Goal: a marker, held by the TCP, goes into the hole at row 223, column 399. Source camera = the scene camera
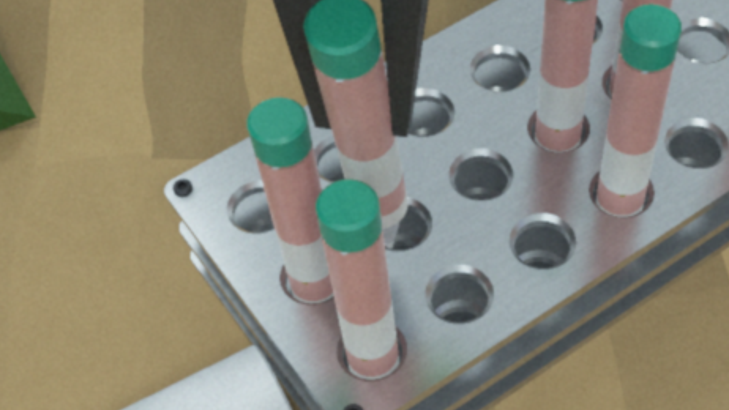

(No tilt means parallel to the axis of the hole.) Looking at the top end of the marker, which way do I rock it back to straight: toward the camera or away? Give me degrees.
Away from the camera, 9°
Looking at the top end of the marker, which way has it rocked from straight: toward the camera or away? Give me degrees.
Toward the camera, 9°
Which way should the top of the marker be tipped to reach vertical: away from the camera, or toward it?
away
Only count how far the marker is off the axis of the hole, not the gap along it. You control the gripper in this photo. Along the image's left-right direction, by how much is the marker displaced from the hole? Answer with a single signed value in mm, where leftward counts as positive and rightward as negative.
+4 mm
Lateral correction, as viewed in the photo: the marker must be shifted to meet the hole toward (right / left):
Right
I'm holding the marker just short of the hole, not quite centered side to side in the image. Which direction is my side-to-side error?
Leftward.
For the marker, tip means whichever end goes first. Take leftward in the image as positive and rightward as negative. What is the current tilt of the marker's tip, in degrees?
-2°
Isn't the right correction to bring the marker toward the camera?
No
